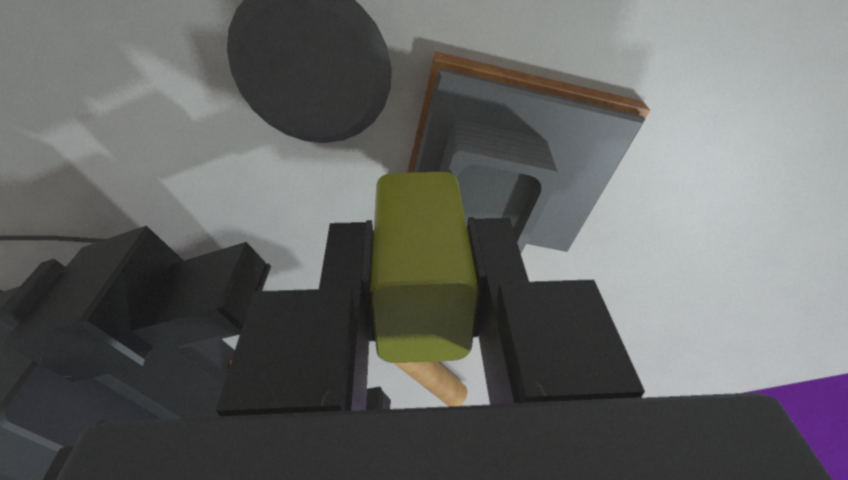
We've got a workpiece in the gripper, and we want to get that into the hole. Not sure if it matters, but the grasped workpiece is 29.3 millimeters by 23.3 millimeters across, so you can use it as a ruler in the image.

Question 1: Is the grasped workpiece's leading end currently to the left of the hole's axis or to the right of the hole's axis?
left
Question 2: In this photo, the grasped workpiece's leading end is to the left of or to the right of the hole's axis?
left
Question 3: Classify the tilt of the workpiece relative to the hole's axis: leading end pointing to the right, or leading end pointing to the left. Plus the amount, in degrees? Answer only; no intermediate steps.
left, 5.0 degrees
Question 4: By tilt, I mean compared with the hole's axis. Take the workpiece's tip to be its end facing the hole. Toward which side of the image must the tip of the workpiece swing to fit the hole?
Right
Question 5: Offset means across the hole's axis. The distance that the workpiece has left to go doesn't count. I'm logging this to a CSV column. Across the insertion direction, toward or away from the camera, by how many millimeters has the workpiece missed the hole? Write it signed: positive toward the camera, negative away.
2.0
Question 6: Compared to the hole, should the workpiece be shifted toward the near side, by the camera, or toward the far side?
Toward the far side, 2.0 mm.
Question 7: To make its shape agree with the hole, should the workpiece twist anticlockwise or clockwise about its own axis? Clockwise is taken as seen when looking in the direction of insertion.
clockwise
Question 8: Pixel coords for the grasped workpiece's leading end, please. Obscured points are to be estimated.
(417,213)
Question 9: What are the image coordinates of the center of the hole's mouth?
(488,212)
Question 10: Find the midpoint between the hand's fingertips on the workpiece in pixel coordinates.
(420,250)
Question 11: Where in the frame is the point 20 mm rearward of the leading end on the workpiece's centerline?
(420,259)
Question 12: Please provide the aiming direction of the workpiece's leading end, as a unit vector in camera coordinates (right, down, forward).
[-0.05, -0.66, 0.75]
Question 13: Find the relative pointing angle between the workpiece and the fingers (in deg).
0.0 degrees
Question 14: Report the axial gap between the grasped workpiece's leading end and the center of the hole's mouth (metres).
0.0022 m
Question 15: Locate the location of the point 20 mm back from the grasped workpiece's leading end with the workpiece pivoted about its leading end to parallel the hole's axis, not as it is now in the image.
(413,259)
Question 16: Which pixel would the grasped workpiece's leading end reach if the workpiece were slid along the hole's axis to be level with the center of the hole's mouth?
(417,208)
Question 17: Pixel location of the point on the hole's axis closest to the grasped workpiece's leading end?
(489,217)
